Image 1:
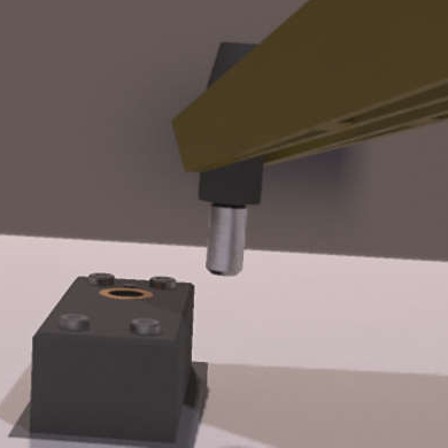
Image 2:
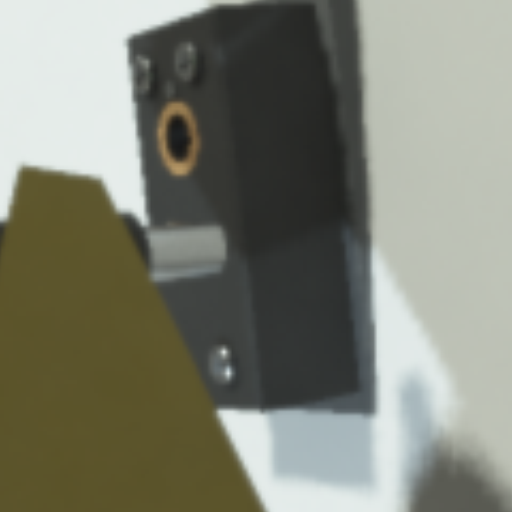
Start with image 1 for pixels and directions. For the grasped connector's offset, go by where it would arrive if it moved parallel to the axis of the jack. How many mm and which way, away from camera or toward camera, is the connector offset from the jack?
13.5 mm toward the camera.
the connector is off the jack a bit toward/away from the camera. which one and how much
toward, 13.5 mm
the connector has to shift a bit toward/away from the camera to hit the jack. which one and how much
away, 13.5 mm
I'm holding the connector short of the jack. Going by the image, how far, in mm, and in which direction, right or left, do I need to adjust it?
14.9 mm, left
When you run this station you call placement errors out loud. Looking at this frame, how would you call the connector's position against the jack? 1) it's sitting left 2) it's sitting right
2
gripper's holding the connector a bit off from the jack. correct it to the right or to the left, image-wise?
to the left
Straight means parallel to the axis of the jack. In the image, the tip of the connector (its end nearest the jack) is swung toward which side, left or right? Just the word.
left
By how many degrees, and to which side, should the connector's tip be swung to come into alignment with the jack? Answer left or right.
1.8 degrees, right
